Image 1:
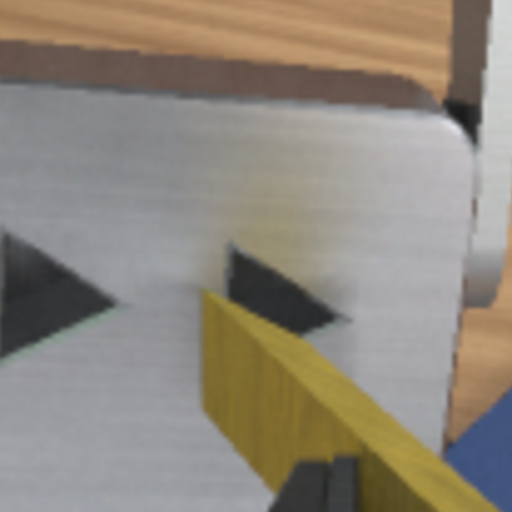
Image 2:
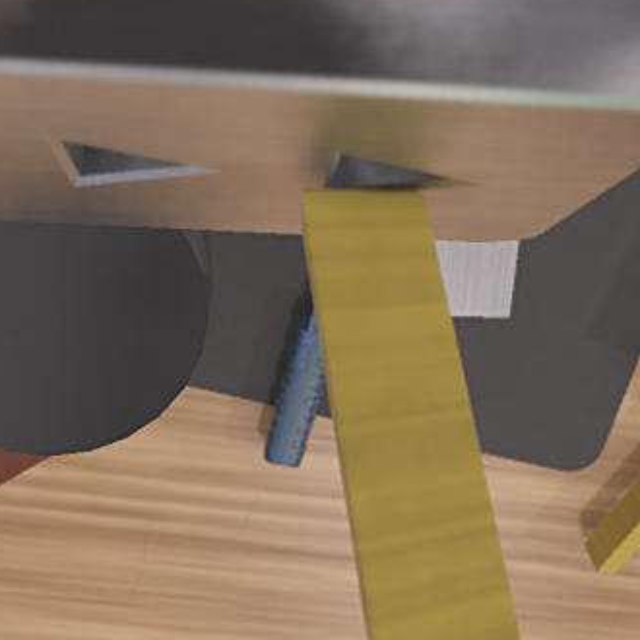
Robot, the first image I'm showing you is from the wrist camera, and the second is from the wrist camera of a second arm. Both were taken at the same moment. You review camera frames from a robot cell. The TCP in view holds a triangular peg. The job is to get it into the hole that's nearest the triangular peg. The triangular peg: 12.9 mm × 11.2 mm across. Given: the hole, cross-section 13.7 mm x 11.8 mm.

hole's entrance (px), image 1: (265, 315)
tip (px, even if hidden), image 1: (235, 344)
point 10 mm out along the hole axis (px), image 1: (274, 347)
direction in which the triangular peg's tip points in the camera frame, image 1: [-0.37, -0.23, 0.90]
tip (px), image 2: (342, 201)
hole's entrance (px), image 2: (379, 179)
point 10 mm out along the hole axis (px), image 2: (378, 296)
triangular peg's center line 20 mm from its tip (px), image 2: (384, 437)
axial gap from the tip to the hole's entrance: 1 mm
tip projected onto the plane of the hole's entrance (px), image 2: (342, 186)
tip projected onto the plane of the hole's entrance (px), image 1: (234, 340)
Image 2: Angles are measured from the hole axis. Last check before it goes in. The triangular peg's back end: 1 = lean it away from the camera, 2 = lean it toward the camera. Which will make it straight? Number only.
1
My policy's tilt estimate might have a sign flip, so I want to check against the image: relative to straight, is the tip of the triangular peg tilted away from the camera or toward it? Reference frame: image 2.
The tip is tilted away from the camera.
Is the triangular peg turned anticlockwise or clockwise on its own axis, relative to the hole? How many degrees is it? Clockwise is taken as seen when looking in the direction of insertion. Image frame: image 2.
4° anticlockwise
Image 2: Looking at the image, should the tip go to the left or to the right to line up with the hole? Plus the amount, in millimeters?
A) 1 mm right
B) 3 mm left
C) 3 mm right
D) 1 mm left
C
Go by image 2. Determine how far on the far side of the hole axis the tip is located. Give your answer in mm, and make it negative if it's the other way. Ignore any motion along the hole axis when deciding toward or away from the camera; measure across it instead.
2
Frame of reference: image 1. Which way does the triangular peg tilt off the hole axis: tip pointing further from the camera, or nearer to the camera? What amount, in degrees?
0°
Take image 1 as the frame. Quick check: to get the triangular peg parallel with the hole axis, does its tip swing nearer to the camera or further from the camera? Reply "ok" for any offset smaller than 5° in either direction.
ok
